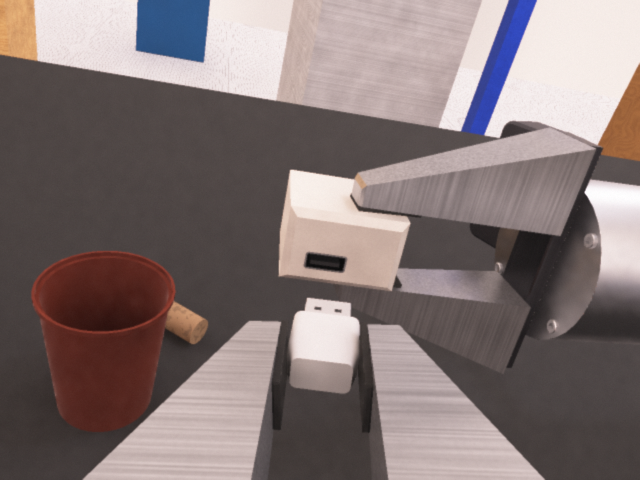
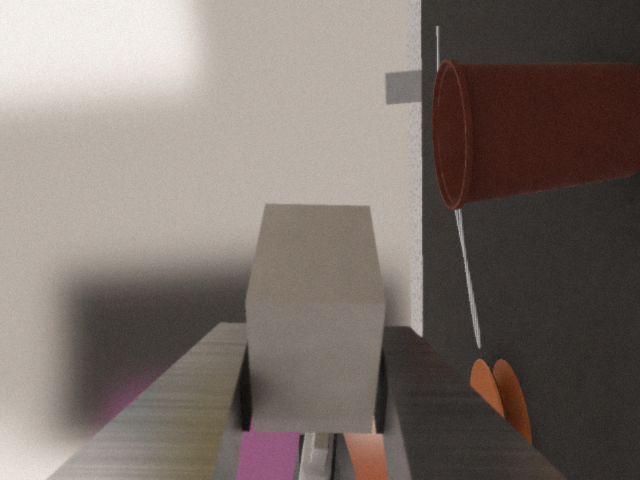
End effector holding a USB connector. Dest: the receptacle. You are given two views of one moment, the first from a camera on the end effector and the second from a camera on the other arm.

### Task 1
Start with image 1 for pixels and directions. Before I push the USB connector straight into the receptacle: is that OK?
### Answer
No. Tilt the USB connector's back end 5.9° to the right and 7.0° away from the viewer, pivoting on its leading end. Turn it 4.4° clockwise, as seen from its back end. Move the USB connector 1.0 mm to the right and 1.6 mm away from the viewer. Then guide it straight in.
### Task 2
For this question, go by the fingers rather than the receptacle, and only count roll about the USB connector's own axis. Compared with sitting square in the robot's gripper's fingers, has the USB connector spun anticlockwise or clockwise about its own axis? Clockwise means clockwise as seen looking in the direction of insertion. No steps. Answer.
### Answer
clockwise
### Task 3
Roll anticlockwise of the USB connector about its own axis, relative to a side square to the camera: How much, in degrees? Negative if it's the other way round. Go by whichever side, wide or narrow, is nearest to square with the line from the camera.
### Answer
-1.0
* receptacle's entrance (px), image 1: x=325, y=262
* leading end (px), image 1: x=328, y=307
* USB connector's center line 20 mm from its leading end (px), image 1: x=324, y=345
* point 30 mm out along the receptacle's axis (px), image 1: x=332, y=314
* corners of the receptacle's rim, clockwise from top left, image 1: x=307, y=252, x=346, y=258, x=342, y=271, x=304, y=266
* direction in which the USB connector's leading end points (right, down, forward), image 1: [0.06, -0.33, 0.94]
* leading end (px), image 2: x=322, y=430
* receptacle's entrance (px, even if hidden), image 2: x=329, y=360
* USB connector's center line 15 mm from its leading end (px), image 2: x=317, y=456
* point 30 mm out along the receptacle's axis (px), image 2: x=326, y=436
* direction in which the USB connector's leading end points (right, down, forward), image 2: [0.10, -0.77, -0.63]
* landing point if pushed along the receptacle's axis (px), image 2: x=325, y=356
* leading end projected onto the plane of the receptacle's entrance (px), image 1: x=321, y=258
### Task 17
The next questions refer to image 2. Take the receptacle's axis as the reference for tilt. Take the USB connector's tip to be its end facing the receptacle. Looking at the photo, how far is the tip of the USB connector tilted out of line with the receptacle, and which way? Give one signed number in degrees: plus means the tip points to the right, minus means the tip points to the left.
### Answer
5.1°
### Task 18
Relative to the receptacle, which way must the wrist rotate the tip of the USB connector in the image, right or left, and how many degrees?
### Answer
Left, 5.1 degrees
